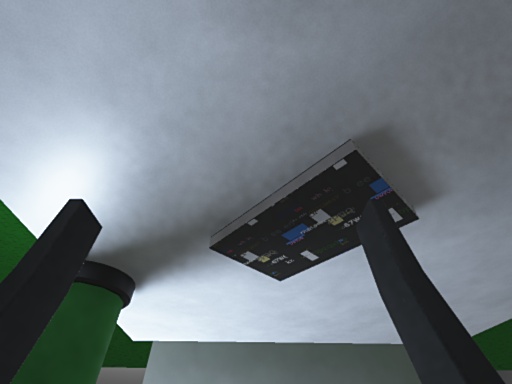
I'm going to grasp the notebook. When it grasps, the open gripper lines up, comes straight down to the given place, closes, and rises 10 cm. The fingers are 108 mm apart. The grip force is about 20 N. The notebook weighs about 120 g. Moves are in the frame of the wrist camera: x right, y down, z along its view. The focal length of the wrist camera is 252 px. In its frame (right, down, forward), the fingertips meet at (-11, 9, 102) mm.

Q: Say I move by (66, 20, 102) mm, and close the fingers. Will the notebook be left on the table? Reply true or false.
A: true
